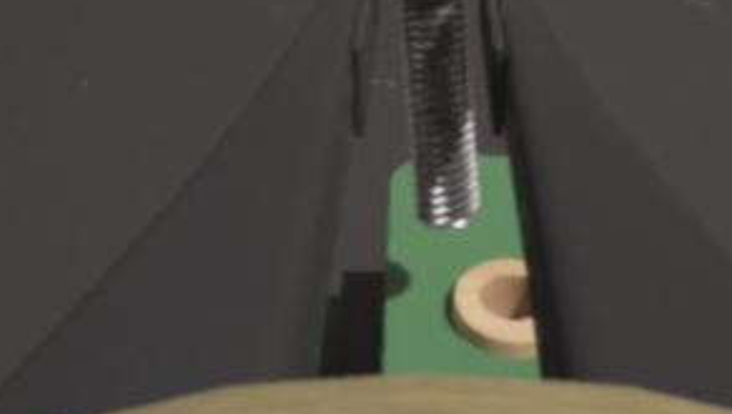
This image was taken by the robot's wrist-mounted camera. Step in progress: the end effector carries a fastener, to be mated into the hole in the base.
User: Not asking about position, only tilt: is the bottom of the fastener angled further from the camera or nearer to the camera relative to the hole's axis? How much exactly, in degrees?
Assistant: 7° nearer

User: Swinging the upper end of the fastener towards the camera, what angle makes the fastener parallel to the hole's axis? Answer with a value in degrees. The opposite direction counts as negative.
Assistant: 7

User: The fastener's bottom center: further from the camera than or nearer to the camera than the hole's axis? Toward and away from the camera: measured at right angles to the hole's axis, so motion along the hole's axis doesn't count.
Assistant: nearer

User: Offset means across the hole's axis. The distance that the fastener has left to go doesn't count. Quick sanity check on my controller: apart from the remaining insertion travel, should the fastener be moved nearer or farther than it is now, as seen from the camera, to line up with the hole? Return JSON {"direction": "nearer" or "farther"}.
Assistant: {"direction": "farther"}

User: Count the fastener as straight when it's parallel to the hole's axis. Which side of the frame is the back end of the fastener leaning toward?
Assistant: Left

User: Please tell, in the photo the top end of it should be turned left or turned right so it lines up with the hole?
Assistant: right
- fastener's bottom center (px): (447, 214)
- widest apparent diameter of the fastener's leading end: 63 px
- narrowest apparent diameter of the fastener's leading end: 32 px
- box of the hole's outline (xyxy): [478, 274, 545, 320]
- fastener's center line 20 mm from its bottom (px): (438, 89)
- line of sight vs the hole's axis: 50°
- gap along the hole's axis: 14.9 mm
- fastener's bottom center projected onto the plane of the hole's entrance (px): (444, 296)
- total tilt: 9°
